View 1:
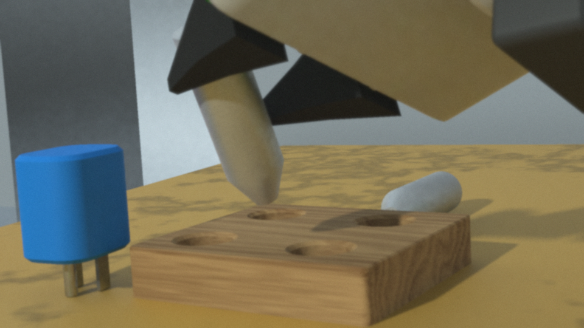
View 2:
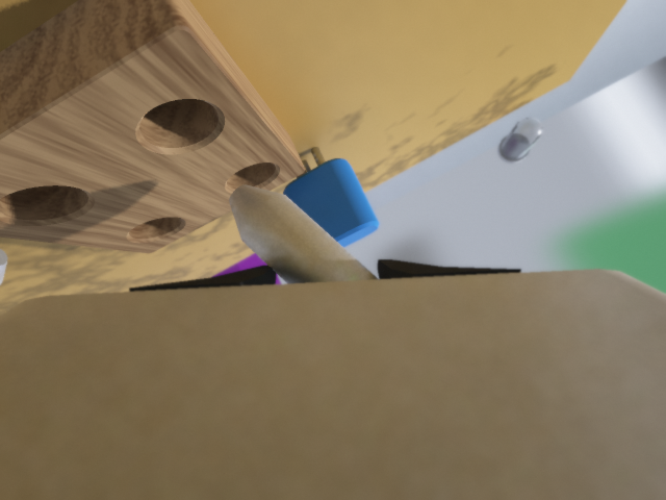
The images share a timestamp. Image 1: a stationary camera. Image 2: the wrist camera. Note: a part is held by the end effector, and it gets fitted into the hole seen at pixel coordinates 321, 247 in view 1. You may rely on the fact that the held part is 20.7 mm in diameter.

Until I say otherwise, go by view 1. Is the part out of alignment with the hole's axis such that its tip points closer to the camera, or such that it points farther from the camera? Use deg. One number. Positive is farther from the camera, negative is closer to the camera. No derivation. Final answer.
17.4

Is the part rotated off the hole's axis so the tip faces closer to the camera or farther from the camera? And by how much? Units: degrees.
17.4 degrees farther

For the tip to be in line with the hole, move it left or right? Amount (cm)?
1.77 cm right

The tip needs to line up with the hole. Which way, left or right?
right

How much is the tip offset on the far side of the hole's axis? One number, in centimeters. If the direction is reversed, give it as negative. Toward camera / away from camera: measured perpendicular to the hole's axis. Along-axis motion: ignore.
1.01

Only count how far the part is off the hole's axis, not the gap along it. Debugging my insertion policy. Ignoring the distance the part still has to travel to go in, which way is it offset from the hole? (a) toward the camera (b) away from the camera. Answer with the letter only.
b

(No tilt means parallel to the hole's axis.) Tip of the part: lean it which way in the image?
Left
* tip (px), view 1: (266, 199)
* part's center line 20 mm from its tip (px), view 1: (248, 149)
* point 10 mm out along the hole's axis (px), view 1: (319, 218)
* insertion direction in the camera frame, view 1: [0.05, 0.99, 0.13]
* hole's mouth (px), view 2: (182, 129)
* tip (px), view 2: (238, 194)
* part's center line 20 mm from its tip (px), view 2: (281, 233)
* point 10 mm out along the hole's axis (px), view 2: (195, 159)
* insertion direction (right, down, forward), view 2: [-0.42, -0.90, 0.16]
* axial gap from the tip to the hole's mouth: 1.60 cm
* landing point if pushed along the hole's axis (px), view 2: (221, 153)
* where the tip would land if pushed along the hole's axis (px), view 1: (269, 244)

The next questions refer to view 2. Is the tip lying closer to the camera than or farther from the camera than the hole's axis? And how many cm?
1.88 cm farther

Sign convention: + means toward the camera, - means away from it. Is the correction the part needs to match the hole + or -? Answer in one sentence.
The correction is +.
